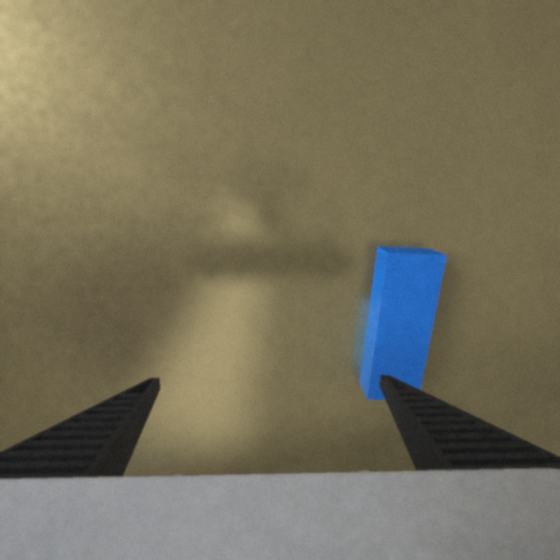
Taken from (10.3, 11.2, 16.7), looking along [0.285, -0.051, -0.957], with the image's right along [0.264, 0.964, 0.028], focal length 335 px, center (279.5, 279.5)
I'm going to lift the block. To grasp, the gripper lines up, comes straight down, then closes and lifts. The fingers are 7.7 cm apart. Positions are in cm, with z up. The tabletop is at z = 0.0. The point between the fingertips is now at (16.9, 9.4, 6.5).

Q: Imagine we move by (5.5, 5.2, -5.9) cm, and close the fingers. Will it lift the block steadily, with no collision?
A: Yes

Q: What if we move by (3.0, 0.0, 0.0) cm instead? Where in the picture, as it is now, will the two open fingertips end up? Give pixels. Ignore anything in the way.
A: (189, 450) and (394, 446)

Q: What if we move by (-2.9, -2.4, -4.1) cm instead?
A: (113, 288) and (287, 287)

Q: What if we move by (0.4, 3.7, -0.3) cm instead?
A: (265, 361) and (479, 358)

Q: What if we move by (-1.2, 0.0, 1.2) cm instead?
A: (132, 371) and (384, 369)

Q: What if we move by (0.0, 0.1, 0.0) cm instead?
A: (163, 382) and (383, 379)

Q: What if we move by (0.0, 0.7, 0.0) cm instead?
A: (180, 377) and (400, 375)

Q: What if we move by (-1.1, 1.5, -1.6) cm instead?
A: (201, 324) and (400, 322)
